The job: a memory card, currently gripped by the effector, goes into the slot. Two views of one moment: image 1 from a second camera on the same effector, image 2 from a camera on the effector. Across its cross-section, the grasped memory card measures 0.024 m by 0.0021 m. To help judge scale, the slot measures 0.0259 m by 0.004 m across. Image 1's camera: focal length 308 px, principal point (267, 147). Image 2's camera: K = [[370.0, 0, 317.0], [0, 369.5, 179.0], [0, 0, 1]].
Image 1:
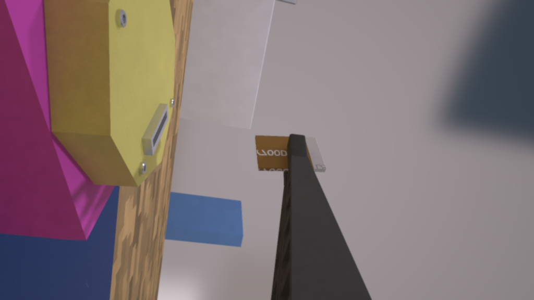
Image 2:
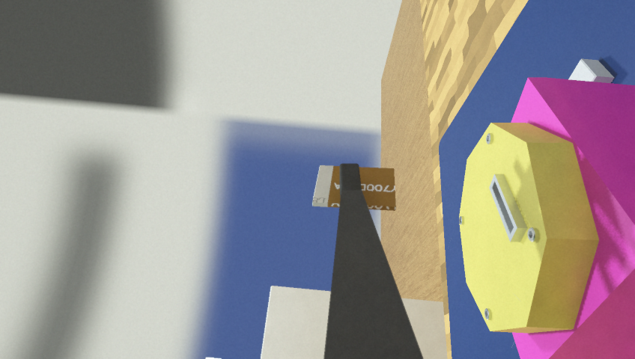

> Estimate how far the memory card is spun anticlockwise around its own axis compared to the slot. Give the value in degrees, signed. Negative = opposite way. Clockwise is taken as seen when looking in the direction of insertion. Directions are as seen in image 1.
+4
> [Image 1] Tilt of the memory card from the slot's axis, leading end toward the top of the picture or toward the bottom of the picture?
down
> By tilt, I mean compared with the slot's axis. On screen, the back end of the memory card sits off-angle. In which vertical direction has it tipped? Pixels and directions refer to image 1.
Up
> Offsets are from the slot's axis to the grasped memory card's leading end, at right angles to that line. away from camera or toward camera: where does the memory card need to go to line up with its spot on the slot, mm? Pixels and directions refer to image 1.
toward camera, 5.0 mm
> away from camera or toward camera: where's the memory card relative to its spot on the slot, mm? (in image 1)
away from camera, 5.0 mm
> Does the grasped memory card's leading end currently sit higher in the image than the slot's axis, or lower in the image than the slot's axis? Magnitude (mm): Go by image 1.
7.8 mm lower
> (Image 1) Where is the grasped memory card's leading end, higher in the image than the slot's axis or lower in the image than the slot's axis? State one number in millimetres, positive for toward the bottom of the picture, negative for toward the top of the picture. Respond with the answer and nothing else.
+7.8
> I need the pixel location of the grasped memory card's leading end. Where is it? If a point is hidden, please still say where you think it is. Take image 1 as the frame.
(256, 151)
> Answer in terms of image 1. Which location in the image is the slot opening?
(160, 127)
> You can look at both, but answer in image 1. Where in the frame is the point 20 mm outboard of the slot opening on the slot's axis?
(205, 131)
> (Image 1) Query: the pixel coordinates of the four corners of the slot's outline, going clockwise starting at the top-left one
(166, 110), (167, 117), (153, 148), (152, 140)
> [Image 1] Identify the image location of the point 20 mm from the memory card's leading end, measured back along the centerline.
(296, 153)
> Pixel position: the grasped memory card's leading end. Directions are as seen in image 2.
(394, 188)
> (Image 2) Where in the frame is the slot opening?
(501, 206)
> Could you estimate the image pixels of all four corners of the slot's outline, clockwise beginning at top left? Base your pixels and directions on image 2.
(494, 181), (513, 227), (510, 233), (491, 187)
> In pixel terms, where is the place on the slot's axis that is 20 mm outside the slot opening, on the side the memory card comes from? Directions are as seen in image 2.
(452, 204)
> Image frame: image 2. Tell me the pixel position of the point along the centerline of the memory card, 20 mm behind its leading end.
(345, 185)
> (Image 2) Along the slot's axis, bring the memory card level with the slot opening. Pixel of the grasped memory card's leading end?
(509, 190)
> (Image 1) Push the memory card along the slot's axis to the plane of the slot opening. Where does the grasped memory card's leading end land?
(162, 145)
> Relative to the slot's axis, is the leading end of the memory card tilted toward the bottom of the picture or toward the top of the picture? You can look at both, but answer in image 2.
down
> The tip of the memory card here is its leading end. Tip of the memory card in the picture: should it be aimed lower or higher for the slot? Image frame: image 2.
higher
